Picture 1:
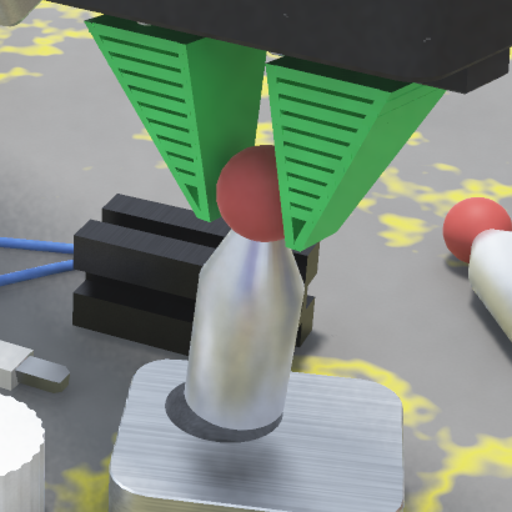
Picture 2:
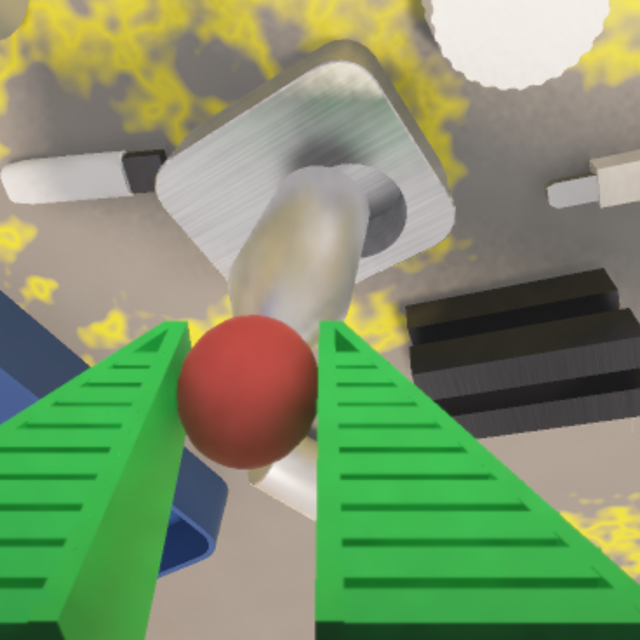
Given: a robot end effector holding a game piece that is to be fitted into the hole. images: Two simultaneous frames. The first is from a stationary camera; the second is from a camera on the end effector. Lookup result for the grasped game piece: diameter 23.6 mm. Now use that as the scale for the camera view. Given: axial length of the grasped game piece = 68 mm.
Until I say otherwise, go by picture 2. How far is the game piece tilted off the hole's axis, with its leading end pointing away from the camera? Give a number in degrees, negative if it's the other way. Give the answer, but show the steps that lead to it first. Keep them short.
Leading end at [321, 209]
50 mm back along its center line: [263, 355]
If it were straight, that would be at [295, 365]
The difference has a component of 4.9 px towards the camera
At about 4.63 px/mm, that's 4.9 / 4.63 = 1.1 mm
Its back end leans asin(1.1 / 50) = 1° that way, so its leading end points away from the camera
Answer: 1
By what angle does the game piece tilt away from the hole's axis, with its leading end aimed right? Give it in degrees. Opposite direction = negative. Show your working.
Leading end at [321, 209]
50 mm back along its center line: [263, 355]
If it were straight, that would be at [295, 365]
The difference has a component of 33.2 px left
At about 6.22 px/mm, that's 33.2 / 6.22 = 5.3 mm
Its back end leans asin(5.3 / 50) = 6° that way, so its leading end points right
Answer: 6
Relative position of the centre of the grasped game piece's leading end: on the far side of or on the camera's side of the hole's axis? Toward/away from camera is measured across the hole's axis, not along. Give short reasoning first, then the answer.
Picture 2: leading end at [321, 209], hole at [352, 213]
Picture 1: leading end at [234, 398], hole at [223, 408]
Let g be the gap along the axis, d the offset away from picture 2's camera, and s the offset to the right in picture 2
s ≈ -7.8 mm
In picture 2 it looks -0.4 mm out along the axis: 0.51 g + 0.86 d + 0.05 s = -0.4
In picture 1 it looks 2.5 mm out along the axis: 0.83 g + 0.42 d + 0.37 s = 2.5
Solving: g = 9.3 mm, d = -5.5 mm
Answer: camera's side
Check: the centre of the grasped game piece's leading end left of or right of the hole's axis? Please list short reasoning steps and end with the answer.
Leading end at [321, 209], hole at [352, 213]
Gap along the axis ≈ 9.2 mm
Pushed straight in, it lands at [324, 191]
Its miss has a component of 30.1 px left
Scale that way ≈ 3.84 px/mm
Offset = 30.1 / 3.84 = 7.8 mm
Answer: left
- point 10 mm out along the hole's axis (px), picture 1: [225, 373]
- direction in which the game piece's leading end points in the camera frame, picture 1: [-0.05, 0.85, 0.52]
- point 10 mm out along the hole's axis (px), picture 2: [350, 233]
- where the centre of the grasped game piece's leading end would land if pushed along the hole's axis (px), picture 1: [231, 430]
